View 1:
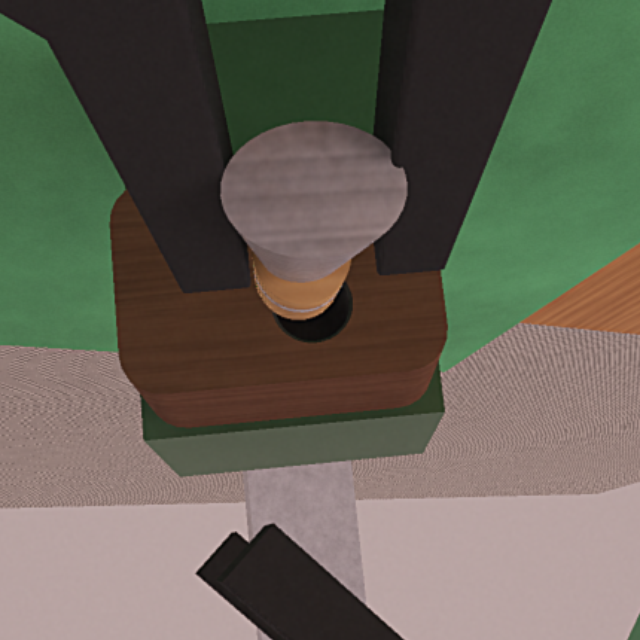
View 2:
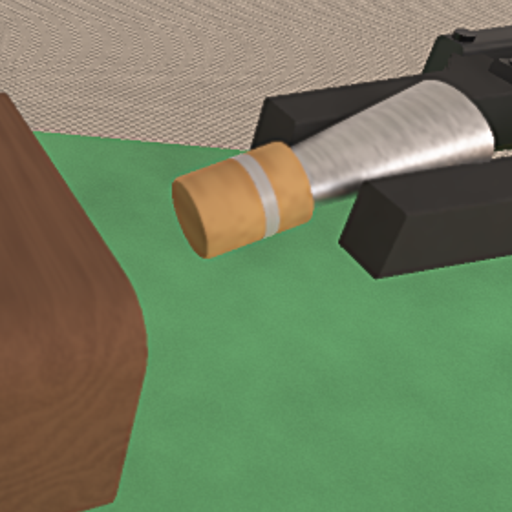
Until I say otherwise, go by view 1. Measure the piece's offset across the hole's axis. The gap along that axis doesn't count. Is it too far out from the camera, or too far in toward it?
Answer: Too far in toward the camera, 5.5 mm.
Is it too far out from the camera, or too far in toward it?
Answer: Too far in toward the camera, 5.5 mm.
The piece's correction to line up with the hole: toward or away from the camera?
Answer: Away
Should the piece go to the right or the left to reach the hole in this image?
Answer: The right
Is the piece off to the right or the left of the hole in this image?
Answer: The left
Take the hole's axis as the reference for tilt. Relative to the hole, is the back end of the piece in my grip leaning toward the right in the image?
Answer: Yes
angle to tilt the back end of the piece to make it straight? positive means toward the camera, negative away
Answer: -17°
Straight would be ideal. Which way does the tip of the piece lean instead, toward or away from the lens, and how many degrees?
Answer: Away from the lens, 17°
